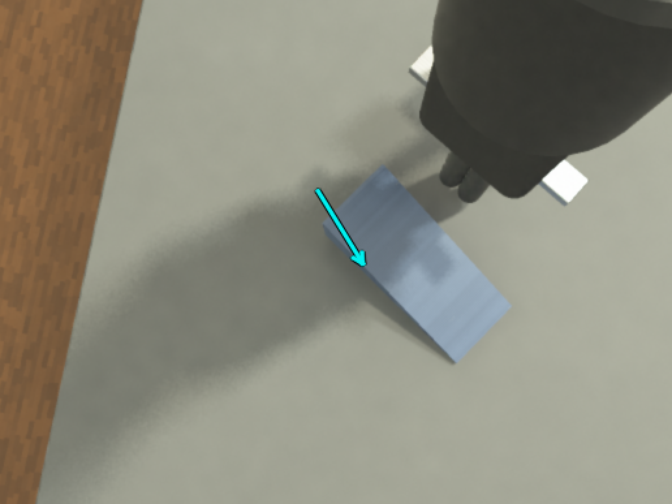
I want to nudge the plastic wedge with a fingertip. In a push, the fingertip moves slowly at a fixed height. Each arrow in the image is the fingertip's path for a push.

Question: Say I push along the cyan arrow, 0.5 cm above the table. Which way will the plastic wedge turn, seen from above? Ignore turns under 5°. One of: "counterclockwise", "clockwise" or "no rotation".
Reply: counterclockwise
